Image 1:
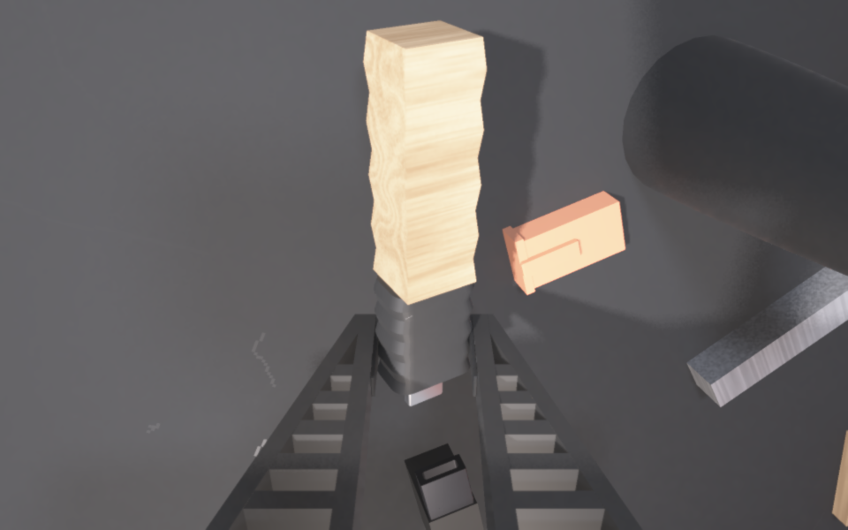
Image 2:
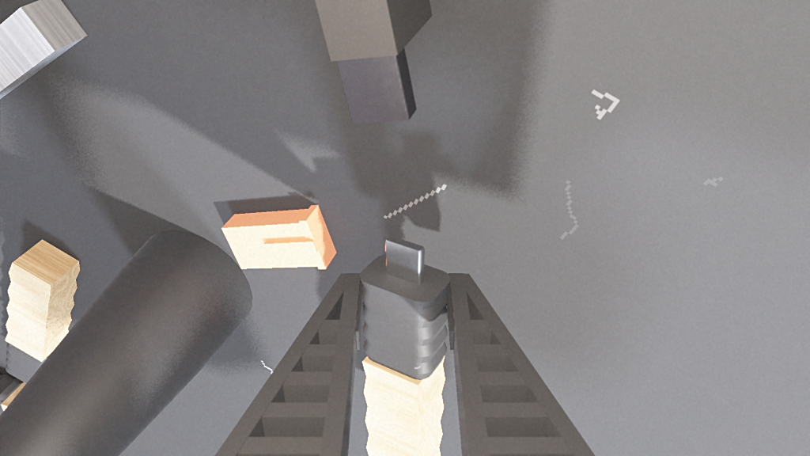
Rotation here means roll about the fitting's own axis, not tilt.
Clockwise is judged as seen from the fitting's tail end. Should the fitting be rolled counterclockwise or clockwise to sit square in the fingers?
clockwise
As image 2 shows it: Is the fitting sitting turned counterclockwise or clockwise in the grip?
clockwise
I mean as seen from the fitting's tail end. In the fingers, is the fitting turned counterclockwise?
yes
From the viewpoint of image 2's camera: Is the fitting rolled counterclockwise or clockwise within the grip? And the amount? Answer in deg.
30 degrees clockwise
